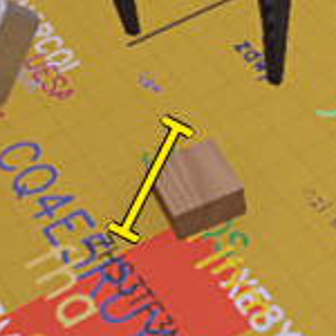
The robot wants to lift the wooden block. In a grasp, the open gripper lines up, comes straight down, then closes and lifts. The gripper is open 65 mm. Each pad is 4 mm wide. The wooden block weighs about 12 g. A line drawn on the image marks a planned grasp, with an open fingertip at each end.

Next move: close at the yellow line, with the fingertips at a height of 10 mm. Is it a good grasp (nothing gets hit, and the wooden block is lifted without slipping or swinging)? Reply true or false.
false
